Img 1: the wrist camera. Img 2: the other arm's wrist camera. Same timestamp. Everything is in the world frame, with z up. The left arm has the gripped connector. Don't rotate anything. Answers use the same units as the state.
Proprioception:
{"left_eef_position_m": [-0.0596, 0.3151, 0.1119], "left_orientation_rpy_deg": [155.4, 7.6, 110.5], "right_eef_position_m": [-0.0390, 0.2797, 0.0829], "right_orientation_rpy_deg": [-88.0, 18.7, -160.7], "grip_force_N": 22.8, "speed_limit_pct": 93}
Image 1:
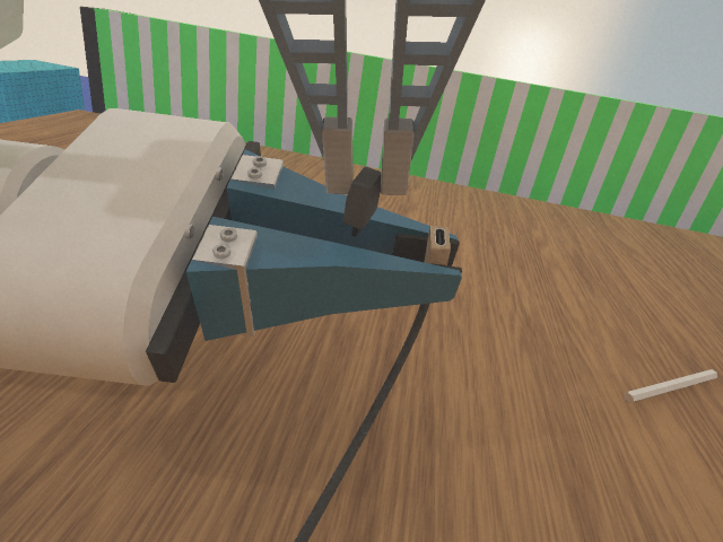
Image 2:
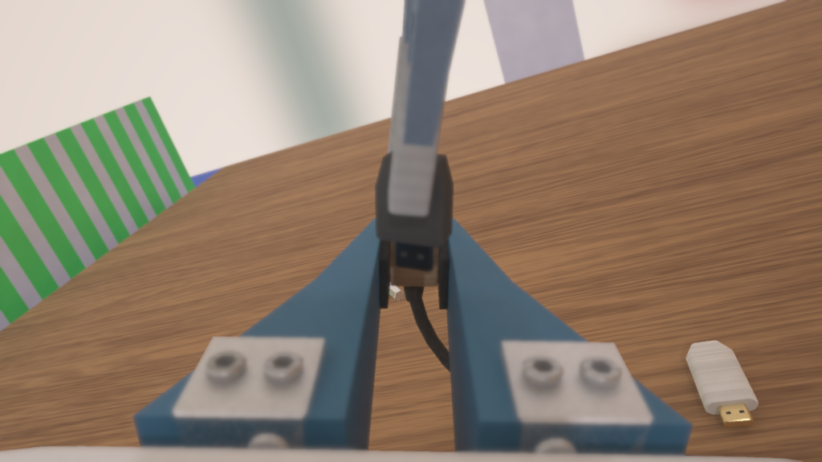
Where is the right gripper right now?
[-0.0390, 0.2797, 0.0829]
